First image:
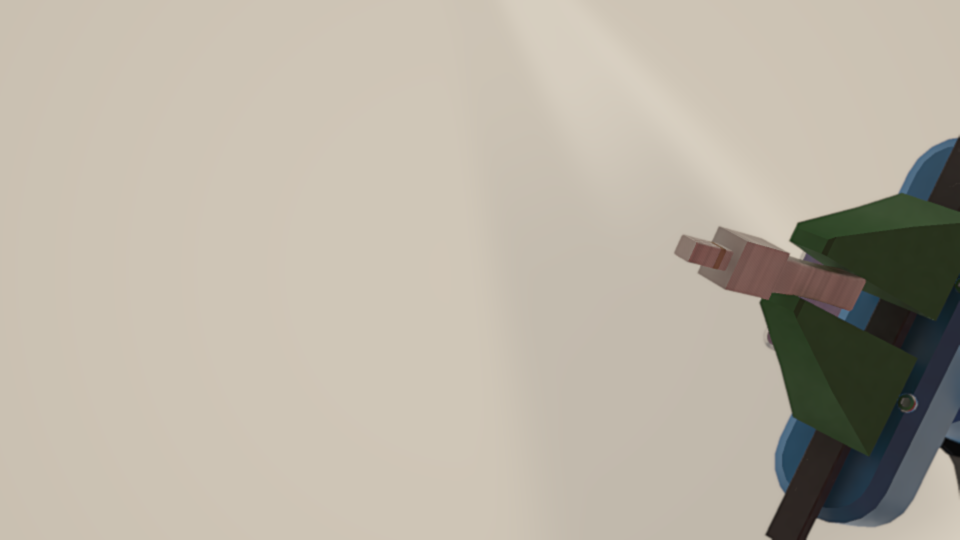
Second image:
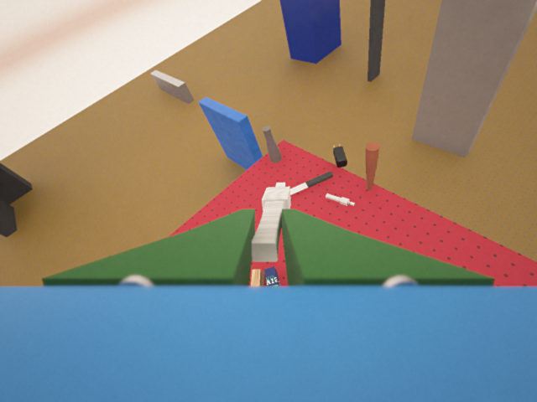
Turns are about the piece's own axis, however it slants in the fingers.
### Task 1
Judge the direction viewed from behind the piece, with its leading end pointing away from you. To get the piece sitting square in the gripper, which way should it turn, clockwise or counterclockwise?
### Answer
clockwise
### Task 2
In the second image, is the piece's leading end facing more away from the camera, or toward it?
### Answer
away
